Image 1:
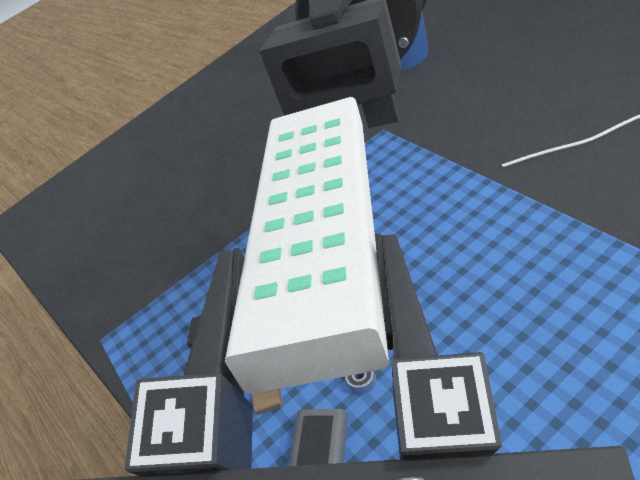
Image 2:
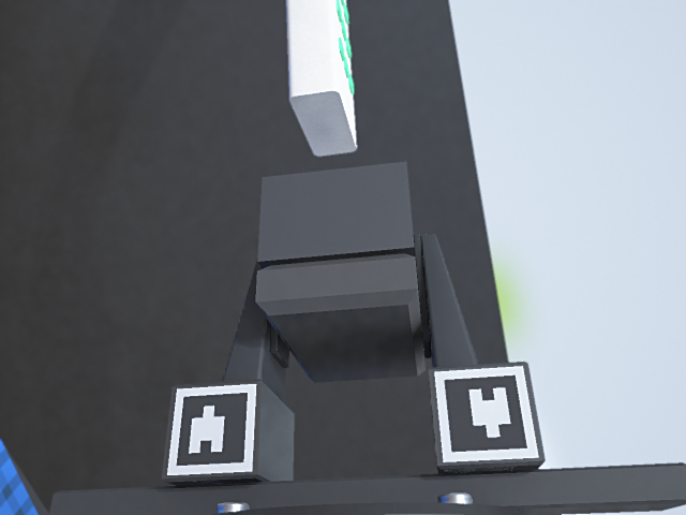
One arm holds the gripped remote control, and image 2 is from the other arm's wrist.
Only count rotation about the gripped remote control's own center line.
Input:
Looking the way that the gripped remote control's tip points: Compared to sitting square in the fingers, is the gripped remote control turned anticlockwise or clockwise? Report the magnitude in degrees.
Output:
Anticlockwise, 10 degrees
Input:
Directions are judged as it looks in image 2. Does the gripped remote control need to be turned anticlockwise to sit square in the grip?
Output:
Yes
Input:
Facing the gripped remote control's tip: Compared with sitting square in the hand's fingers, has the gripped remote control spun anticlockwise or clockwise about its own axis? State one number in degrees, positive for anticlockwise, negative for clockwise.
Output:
-10
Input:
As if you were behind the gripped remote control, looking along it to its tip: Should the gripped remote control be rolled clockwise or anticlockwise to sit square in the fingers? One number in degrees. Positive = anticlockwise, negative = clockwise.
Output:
-10
